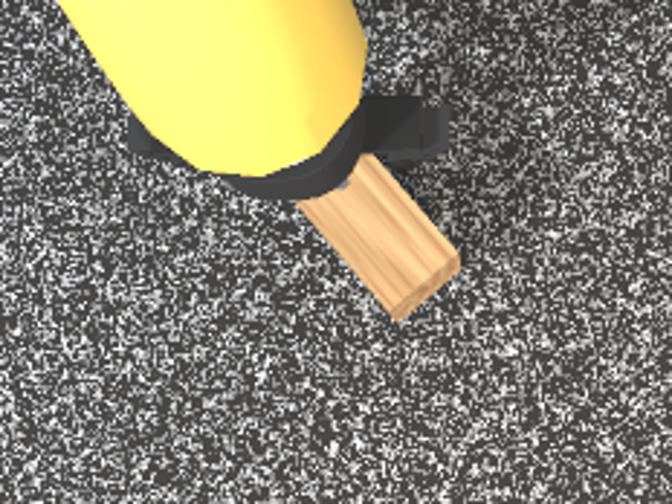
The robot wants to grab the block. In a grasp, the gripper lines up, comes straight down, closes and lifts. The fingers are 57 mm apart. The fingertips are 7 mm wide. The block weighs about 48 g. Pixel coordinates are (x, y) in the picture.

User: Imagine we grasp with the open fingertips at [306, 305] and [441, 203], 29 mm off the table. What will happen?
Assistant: It's held firmly, and lifts cleanly.
